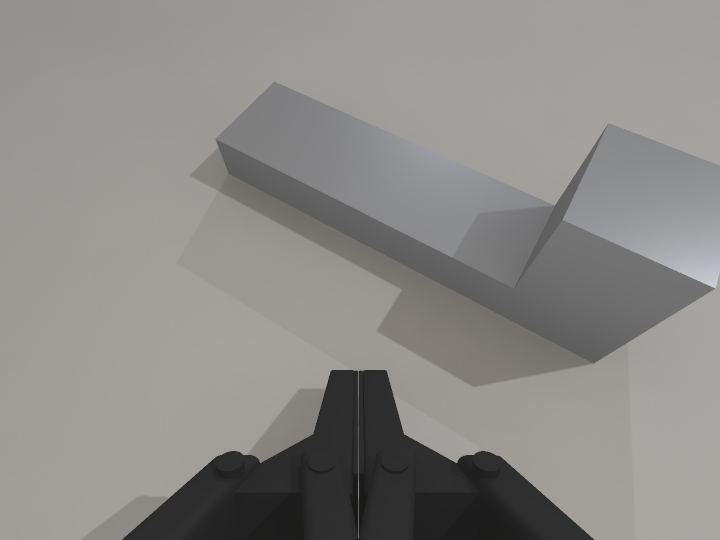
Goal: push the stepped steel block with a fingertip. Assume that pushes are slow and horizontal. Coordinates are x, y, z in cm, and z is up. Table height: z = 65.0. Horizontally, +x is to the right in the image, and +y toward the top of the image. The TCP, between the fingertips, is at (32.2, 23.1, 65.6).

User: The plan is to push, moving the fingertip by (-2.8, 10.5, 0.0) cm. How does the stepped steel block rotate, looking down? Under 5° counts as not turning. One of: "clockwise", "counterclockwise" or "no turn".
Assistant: clockwise

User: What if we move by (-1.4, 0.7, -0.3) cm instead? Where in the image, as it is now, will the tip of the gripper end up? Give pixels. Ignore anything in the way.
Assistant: (302, 373)
